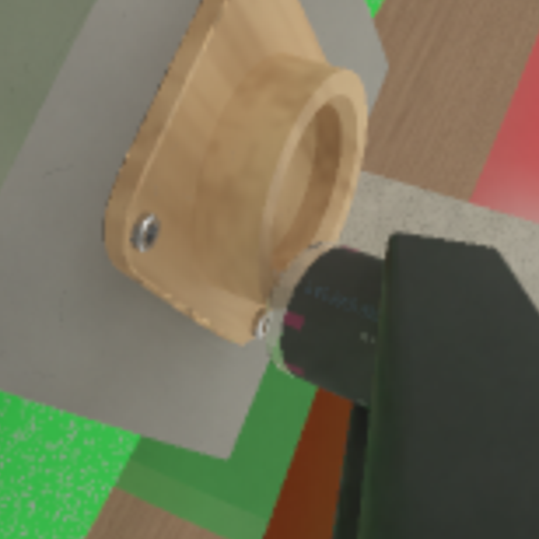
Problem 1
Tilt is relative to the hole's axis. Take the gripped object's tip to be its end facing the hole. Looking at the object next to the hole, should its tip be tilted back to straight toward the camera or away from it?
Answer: Its tip should be tilted back toward the camera.

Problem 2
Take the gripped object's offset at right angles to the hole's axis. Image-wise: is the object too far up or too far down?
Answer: Too far down
